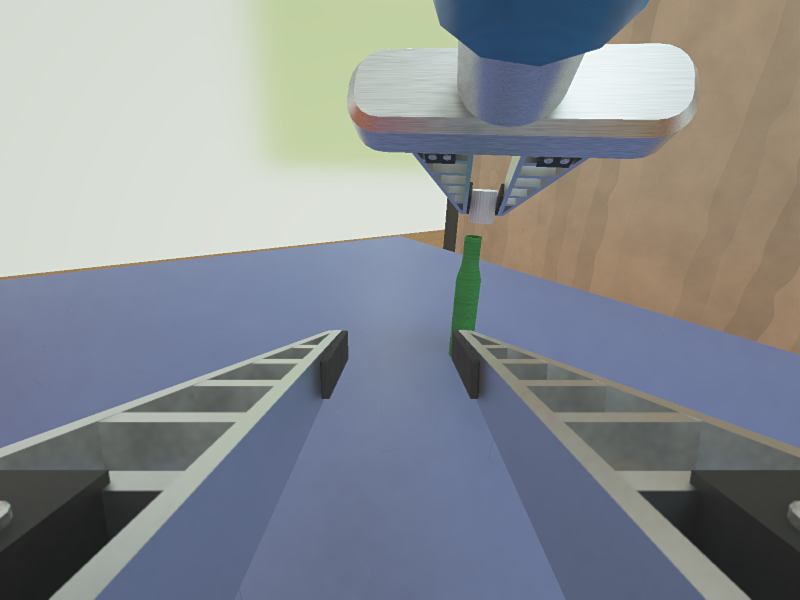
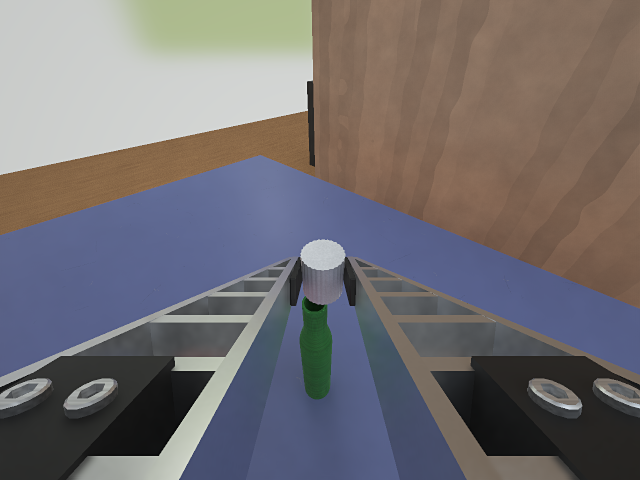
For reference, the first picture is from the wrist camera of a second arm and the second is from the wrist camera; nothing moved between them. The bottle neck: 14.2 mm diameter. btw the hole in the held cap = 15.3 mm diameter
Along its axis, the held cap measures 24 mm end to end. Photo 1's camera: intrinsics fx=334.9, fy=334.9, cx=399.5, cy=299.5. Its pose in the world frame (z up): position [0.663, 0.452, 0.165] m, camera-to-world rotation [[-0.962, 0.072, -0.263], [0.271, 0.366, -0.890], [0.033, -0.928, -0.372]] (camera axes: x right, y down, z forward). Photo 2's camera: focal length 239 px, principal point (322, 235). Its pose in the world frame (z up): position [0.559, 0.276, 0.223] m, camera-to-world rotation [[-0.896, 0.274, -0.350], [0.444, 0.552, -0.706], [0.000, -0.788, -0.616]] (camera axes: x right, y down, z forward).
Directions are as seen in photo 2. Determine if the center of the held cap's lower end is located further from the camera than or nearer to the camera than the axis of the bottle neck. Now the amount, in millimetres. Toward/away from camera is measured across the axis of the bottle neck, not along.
0.3 mm nearer

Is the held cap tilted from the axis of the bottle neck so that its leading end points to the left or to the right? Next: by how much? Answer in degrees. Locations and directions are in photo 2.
0 degrees

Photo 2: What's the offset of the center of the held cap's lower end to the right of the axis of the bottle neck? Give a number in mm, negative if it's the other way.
4.5

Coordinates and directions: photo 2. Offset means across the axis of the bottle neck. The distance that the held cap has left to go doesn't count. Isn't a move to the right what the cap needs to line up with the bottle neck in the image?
No
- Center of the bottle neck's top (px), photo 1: (473, 236)
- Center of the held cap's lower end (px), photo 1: (480, 221)
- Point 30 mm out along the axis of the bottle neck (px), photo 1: (477, 199)
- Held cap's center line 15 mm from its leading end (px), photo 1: (483, 202)
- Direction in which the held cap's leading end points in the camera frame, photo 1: [-0.03, 0.92, 0.39]
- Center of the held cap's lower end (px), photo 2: (322, 288)
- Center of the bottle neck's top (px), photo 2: (314, 302)
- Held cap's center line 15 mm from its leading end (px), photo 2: (322, 268)
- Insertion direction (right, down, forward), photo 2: [0.00, 0.79, 0.62]
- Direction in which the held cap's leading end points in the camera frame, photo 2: [0.00, 0.78, 0.63]
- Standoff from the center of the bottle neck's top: 12.4 mm
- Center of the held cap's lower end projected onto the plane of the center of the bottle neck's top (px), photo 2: (322, 302)
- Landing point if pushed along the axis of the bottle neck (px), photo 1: (478, 236)

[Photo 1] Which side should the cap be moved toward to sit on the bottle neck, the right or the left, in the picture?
left
